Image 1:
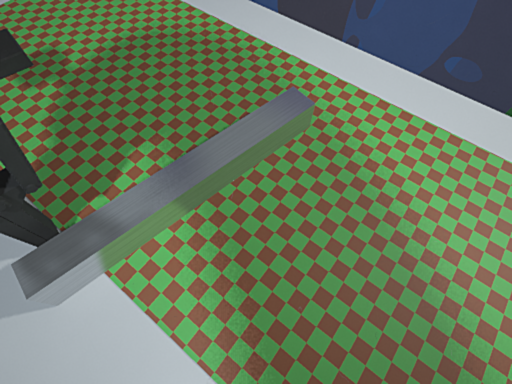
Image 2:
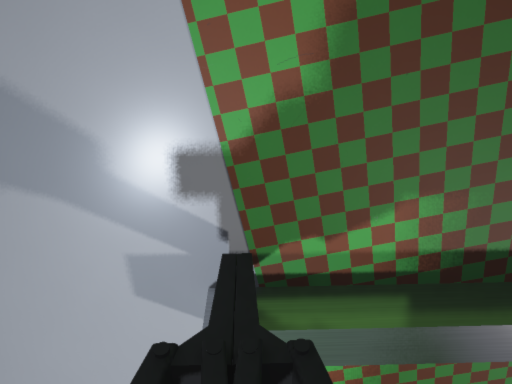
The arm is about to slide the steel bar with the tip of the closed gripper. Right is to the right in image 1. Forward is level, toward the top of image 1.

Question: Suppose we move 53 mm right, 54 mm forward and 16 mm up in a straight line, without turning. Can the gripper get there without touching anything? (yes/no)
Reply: yes
